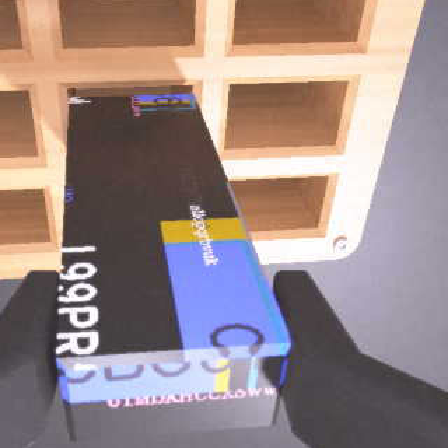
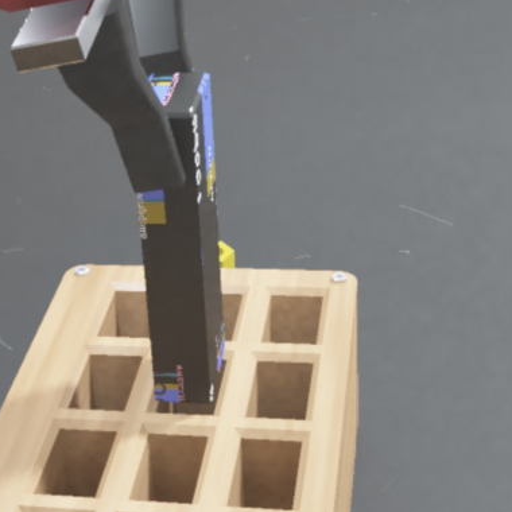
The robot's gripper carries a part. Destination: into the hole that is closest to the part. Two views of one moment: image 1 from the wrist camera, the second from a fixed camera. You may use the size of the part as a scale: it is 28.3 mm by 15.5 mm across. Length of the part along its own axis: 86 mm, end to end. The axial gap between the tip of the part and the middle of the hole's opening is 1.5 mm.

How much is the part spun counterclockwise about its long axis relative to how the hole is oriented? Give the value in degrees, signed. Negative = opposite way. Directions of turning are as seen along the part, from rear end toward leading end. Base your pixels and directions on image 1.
0
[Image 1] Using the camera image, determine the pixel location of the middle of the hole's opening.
(132, 124)
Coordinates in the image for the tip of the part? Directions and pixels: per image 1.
(133, 127)
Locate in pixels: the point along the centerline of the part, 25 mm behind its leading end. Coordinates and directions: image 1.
(140, 176)
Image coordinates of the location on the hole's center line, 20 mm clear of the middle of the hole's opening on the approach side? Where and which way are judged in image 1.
(138, 162)
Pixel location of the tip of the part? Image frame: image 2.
(191, 375)
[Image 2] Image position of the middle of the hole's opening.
(191, 380)
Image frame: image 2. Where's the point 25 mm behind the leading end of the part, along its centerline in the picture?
(185, 299)
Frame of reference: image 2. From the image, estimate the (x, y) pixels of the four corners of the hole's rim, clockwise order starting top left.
(171, 351), (227, 353), (212, 411), (153, 408)
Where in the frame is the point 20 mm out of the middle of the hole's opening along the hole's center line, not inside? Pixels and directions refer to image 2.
(187, 319)
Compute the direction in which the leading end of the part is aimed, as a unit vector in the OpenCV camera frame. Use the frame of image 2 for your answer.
[0.09, 0.88, 0.46]
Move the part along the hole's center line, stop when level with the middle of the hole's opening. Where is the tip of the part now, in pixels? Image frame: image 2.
(191, 380)
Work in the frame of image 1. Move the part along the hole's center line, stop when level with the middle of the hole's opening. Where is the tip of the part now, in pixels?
(132, 124)
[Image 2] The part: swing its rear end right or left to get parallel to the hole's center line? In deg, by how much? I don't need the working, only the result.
0°
